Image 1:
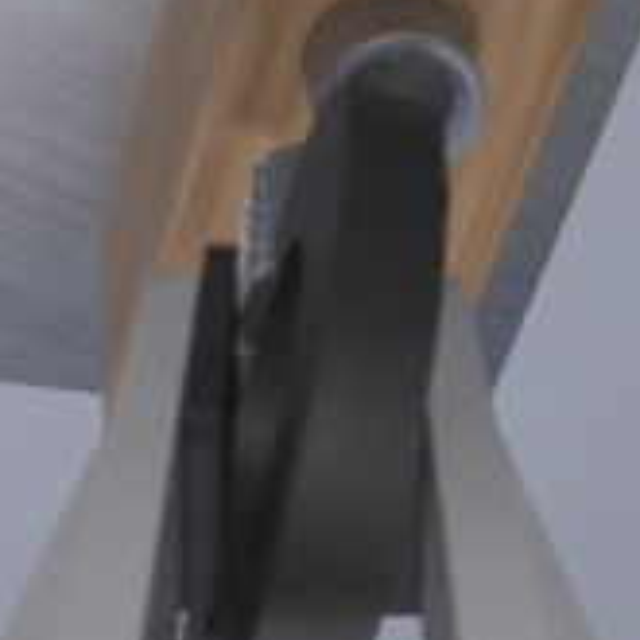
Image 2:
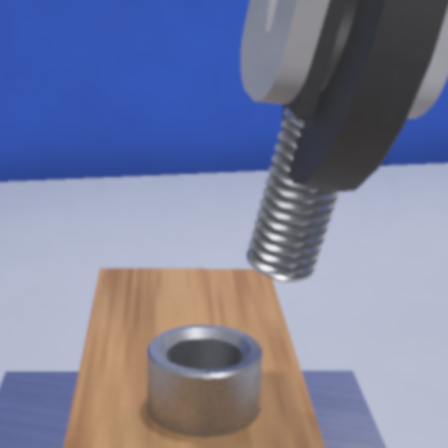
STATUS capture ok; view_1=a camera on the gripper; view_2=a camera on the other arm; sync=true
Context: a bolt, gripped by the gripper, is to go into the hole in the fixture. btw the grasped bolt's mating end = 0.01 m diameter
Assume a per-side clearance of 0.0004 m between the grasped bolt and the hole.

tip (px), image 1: (304, 192)
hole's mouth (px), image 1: (401, 111)
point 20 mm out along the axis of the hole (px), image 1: (444, 249)
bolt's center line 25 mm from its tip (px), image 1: (301, 345)
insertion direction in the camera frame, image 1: [-0.12, -0.45, 0.89]
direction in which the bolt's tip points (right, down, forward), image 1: [0.01, -0.25, 0.97]
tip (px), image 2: (279, 264)
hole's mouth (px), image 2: (204, 347)
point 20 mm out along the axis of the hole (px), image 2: (207, 211)
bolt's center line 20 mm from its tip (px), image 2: (319, 130)
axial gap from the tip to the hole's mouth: 11.7 mm
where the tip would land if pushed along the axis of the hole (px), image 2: (274, 339)
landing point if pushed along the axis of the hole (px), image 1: (288, 116)
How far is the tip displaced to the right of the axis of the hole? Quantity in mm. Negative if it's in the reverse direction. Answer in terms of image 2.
9.9
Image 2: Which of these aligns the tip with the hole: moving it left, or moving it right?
left
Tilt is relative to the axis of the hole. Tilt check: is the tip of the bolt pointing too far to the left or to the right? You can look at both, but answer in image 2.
left
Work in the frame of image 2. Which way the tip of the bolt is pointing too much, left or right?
It points too much to the left.
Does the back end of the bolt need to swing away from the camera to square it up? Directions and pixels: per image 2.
Yes
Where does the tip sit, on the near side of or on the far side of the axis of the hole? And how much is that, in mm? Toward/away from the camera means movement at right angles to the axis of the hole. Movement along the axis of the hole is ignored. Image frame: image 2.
3.5 mm to the far side
